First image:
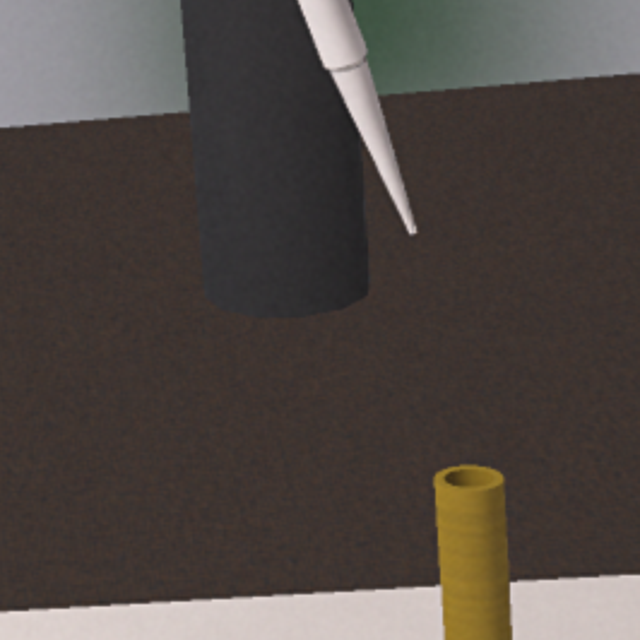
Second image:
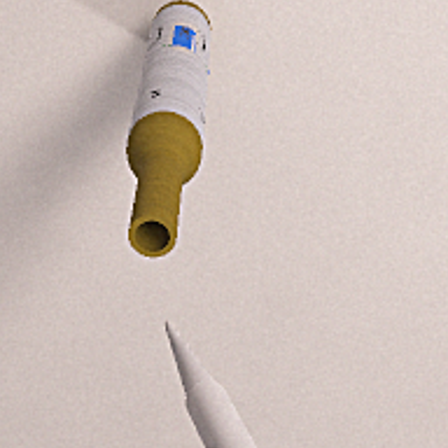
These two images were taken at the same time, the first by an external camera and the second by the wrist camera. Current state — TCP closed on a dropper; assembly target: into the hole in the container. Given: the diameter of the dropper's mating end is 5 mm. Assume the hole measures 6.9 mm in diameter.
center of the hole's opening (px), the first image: (468, 478)
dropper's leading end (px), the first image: (413, 232)
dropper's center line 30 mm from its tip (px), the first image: (338, 39)
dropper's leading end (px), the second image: (167, 322)
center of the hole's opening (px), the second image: (152, 236)
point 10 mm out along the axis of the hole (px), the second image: (148, 262)
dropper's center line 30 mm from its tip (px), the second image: (211, 409)
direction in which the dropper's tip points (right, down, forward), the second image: [-0.28, -0.43, 0.86]
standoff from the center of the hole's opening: 37.9 mm
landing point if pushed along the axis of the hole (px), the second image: (178, 214)
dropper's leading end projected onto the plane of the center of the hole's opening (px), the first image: (429, 490)

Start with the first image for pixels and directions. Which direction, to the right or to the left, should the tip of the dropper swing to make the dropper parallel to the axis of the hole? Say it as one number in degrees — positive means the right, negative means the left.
-16

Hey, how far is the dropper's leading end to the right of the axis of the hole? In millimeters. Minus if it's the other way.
-5.5

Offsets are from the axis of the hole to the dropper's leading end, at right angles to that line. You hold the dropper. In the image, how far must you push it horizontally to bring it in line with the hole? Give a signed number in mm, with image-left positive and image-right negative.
-5.5 mm

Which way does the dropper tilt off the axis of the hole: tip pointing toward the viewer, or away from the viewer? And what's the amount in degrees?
away, 8°

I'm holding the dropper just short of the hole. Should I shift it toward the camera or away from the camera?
I should shift it away from the camera.

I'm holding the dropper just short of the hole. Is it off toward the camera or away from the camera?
It's off toward the camera.
